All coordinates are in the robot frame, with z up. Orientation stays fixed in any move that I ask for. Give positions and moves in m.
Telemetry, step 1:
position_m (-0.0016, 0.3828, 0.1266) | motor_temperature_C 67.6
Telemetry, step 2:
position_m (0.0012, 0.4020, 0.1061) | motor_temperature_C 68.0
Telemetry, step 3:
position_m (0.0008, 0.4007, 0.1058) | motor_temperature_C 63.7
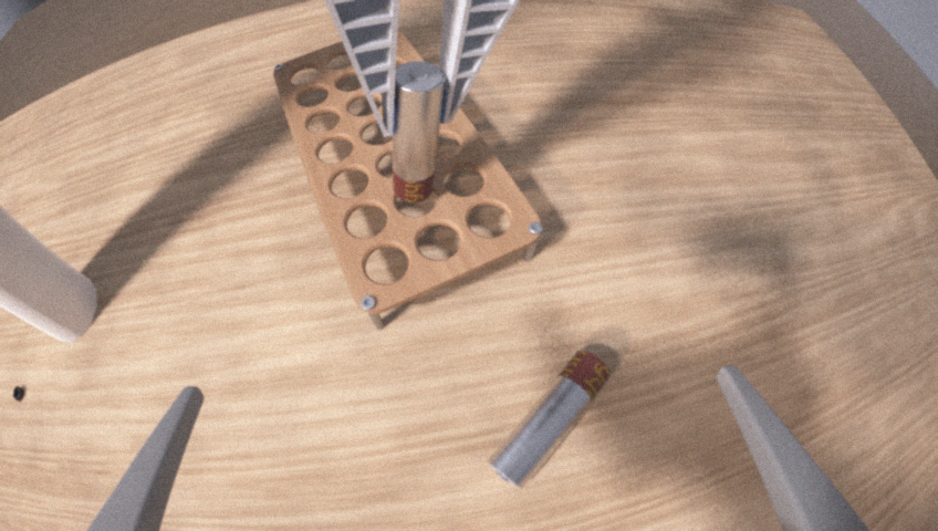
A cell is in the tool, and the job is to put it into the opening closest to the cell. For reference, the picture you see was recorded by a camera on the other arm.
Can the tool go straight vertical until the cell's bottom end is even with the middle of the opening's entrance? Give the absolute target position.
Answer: (0.0008, 0.4007, 0.0989)
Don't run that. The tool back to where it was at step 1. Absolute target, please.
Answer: (-0.0016, 0.3828, 0.1266)
